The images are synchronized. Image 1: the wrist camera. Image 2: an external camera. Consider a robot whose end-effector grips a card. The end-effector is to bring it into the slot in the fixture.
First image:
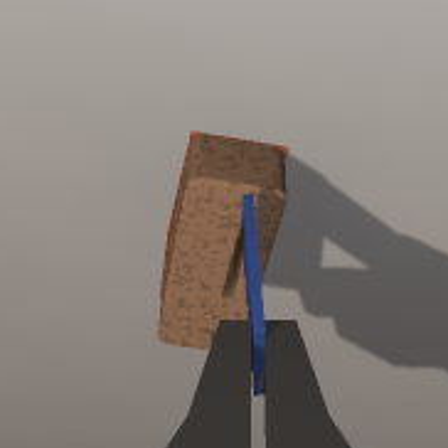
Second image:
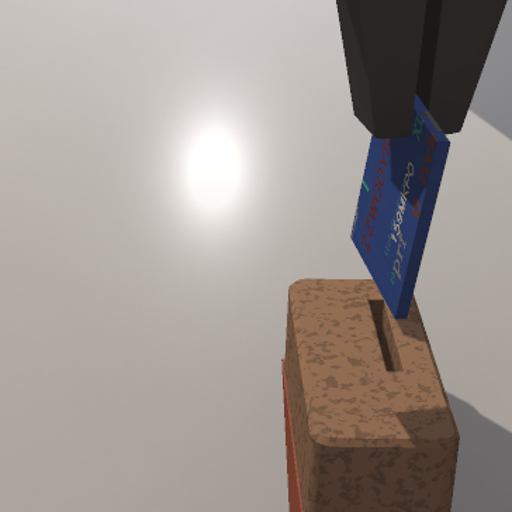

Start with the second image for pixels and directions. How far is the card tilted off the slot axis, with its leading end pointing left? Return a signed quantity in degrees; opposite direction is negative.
7
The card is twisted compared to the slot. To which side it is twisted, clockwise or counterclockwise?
Counterclockwise
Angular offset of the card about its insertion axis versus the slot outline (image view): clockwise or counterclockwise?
counterclockwise
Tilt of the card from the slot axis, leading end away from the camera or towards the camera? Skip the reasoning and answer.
away
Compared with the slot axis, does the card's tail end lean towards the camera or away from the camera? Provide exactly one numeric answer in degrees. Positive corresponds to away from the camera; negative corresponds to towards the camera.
-7
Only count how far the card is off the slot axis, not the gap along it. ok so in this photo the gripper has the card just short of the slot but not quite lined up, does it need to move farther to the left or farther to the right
farther to the right
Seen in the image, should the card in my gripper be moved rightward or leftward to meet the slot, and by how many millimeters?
Rightward, 2 mm
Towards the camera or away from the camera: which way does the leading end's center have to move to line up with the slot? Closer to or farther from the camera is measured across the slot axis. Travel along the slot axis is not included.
towards
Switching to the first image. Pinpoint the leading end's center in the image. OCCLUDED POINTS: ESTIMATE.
(248, 231)
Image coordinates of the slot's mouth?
(237, 260)
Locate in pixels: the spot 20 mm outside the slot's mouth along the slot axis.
(236, 328)
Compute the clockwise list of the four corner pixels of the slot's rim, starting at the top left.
(242, 218), (254, 220), (232, 298), (221, 297)
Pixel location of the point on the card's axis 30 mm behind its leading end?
(258, 356)
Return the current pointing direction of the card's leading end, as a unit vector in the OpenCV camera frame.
[-0.07, -0.87, 0.49]
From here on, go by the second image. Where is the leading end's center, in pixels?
(377, 277)
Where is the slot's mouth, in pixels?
(385, 333)
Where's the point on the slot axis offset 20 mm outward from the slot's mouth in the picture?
(396, 217)
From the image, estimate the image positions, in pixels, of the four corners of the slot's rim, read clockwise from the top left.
(368, 299), (383, 299), (403, 371), (387, 370)
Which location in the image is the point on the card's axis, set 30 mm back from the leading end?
(414, 114)
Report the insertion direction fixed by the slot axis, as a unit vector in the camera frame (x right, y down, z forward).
[-0.01, 0.88, 0.48]
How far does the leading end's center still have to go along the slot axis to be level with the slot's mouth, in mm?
4 mm
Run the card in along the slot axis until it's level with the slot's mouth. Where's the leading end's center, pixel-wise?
(375, 298)
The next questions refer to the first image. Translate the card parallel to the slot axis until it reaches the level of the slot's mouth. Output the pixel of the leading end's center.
(248, 219)
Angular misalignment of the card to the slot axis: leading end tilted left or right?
left
